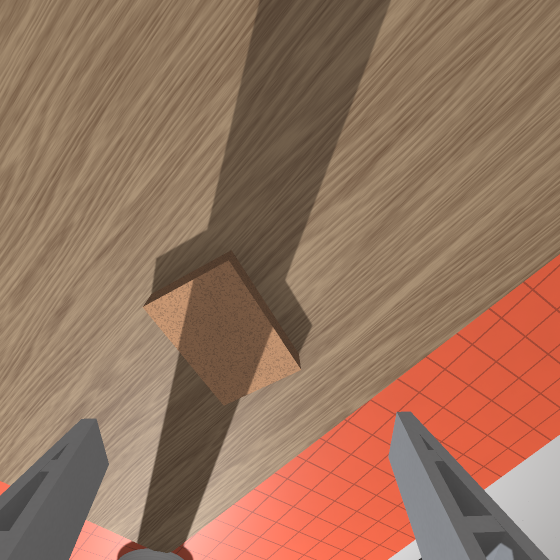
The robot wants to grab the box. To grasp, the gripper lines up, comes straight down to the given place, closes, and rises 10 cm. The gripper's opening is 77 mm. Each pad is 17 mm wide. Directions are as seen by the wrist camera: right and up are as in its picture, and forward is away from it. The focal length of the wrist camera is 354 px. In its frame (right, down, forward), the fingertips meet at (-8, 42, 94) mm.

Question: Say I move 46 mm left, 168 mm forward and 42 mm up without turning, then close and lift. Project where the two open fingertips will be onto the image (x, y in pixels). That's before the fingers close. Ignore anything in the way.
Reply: (154, 280) and (258, 279)

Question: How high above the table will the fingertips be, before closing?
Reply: 15 mm

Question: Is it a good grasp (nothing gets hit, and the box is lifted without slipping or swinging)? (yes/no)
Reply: no
